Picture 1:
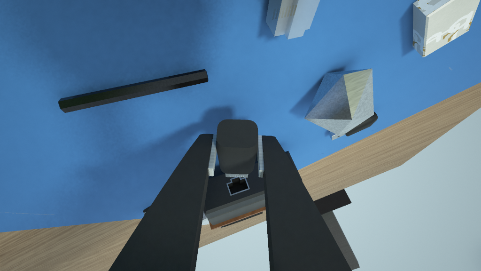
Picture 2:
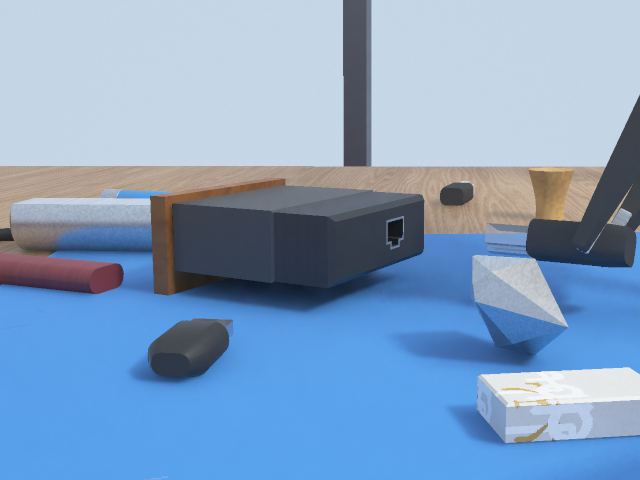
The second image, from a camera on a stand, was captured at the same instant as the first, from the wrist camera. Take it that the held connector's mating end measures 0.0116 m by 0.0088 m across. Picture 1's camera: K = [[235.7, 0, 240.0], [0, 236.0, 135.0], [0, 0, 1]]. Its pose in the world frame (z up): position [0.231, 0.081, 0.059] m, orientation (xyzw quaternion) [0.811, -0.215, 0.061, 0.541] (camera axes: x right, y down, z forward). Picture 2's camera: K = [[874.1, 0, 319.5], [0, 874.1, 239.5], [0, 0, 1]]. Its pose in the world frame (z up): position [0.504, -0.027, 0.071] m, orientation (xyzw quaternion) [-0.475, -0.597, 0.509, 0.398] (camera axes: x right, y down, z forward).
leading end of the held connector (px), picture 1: (236, 171)
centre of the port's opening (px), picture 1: (238, 186)
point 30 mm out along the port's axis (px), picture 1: (238, 173)
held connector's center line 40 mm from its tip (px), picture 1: (237, 140)
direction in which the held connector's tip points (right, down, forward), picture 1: [-0.02, 0.44, 0.90]
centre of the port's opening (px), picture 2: (395, 230)
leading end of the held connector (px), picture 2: (490, 236)
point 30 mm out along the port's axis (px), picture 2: (473, 236)
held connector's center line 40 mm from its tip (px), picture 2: (611, 245)
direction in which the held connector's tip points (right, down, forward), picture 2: [-0.85, -0.08, 0.52]
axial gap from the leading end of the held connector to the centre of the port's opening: 35.8 mm
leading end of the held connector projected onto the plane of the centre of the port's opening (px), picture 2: (396, 228)
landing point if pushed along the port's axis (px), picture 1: (236, 187)

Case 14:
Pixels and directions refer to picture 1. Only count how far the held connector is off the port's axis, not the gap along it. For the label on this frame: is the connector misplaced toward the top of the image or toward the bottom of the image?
Bottom

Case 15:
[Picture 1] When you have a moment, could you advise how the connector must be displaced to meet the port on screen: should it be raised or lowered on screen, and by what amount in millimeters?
Raised, 0.8 mm

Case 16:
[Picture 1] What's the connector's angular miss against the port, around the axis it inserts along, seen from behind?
21 degrees clockwise

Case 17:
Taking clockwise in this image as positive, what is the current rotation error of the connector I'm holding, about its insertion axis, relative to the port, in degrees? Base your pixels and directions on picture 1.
+21°

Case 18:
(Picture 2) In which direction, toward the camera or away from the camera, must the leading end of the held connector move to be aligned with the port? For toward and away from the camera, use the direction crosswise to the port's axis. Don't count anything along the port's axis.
toward
